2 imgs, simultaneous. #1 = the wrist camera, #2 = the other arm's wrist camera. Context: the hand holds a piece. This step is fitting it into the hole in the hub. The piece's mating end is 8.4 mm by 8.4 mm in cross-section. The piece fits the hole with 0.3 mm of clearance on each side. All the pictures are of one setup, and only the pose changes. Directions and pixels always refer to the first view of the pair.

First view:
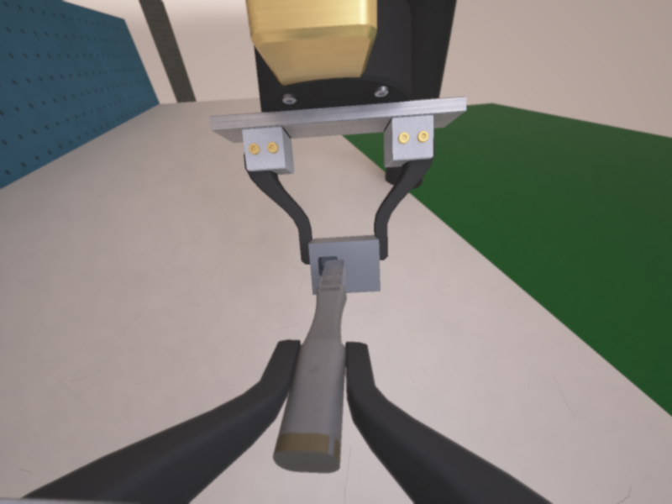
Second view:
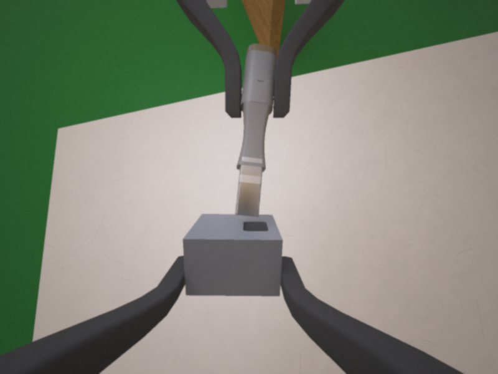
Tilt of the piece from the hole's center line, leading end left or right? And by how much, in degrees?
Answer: Right, 4°
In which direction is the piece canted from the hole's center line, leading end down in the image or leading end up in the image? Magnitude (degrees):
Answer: Up, 19°
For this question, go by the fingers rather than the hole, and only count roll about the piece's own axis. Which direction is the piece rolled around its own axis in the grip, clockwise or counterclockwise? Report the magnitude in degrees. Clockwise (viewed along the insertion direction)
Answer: Counterclockwise, 9°
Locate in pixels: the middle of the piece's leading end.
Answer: x=335, y=267
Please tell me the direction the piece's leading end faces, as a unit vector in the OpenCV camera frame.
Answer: [0.08, -0.49, 0.87]
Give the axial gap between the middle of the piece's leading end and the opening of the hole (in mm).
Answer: 4 mm

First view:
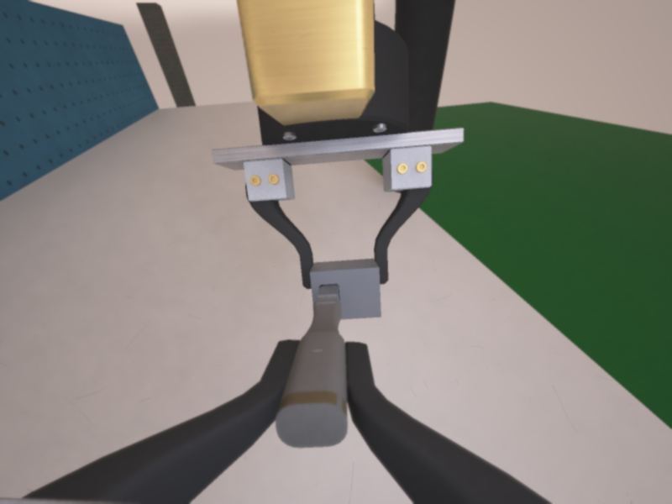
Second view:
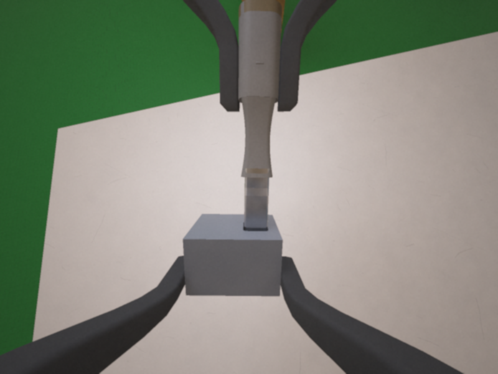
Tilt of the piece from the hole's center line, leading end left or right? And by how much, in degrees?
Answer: 0°
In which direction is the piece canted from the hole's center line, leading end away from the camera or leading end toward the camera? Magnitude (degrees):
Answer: 0°
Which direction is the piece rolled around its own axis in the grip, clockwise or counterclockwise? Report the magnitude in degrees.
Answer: Counterclockwise, 6°
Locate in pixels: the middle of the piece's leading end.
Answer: x=329, y=294
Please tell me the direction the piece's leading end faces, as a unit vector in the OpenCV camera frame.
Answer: [0.02, -0.17, 0.98]
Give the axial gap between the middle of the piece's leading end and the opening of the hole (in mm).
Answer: 1 mm

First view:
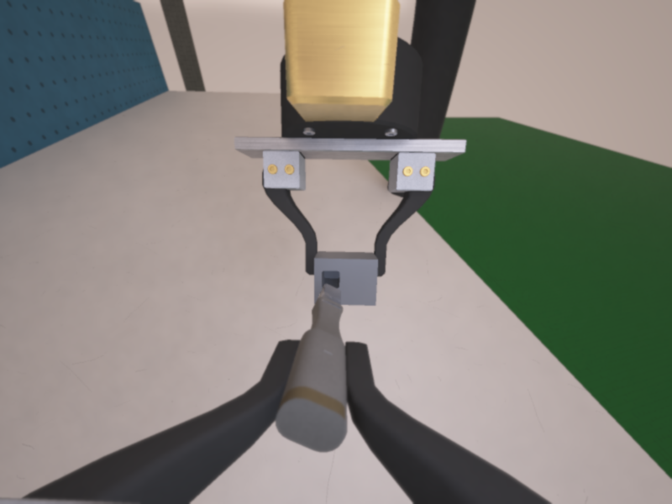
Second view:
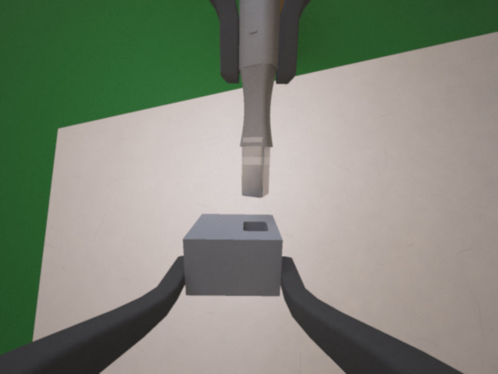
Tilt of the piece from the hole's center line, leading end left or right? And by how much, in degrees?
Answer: 0°
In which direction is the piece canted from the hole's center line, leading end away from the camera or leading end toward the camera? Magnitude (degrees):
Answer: 0°
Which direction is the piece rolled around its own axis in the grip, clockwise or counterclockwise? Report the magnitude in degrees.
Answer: Clockwise, 25°
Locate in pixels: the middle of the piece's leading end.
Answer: x=329, y=294
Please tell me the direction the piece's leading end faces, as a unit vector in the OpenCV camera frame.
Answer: [0.02, -0.17, 0.98]
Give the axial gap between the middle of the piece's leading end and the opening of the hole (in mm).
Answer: 11 mm

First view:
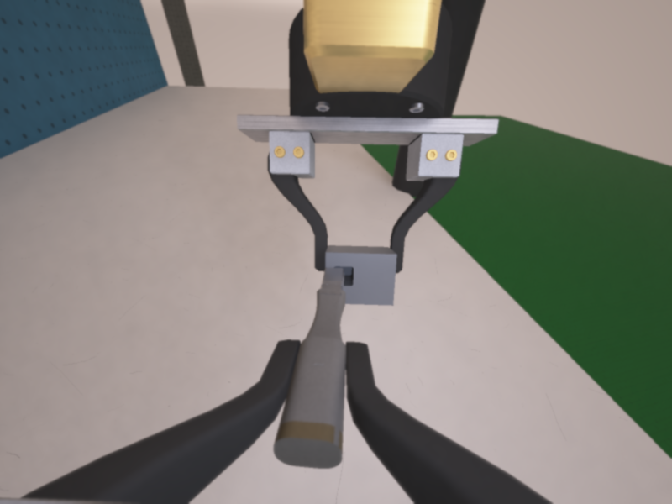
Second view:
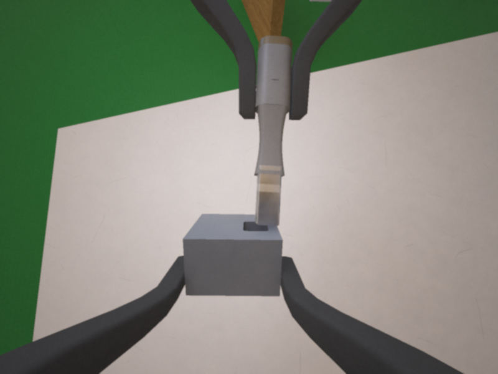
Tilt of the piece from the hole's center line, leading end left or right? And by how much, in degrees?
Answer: Right, 2°
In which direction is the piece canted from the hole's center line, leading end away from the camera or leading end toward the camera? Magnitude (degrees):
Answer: Toward, 13°
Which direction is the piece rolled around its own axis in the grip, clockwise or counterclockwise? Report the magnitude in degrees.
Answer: 0°
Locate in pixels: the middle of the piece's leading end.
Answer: x=334, y=275
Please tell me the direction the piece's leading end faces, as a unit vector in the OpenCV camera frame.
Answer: [0.07, -0.40, 0.91]
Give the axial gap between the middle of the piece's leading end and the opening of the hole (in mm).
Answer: 1 mm
